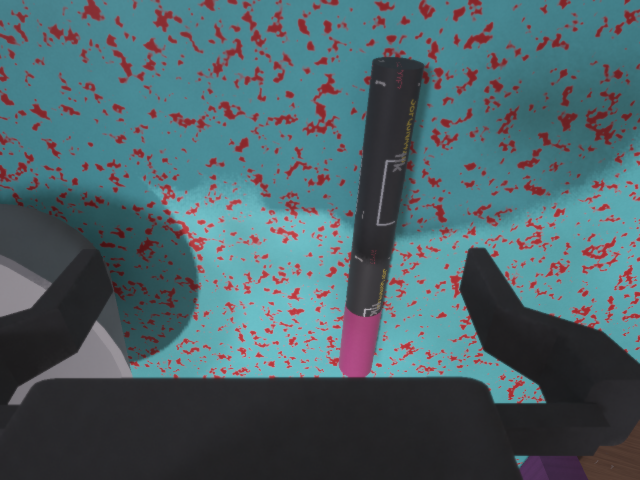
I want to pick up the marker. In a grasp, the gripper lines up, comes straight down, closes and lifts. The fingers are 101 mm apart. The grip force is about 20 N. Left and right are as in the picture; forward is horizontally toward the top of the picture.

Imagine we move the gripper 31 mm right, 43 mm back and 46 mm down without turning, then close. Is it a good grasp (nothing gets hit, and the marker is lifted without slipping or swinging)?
Yes

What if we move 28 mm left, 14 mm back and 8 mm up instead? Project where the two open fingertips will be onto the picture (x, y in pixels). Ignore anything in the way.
(10, 328) and (362, 327)

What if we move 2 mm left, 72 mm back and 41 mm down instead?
(182, 339) and (406, 339)

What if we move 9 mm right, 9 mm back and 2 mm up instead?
(142, 299) and (489, 298)

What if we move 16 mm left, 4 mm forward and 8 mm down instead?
(59, 242) and (404, 240)

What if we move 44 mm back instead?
(140, 373) and (438, 372)

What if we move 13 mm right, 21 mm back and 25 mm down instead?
(187, 273) and (472, 272)

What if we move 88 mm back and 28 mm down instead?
(184, 385) and (410, 385)
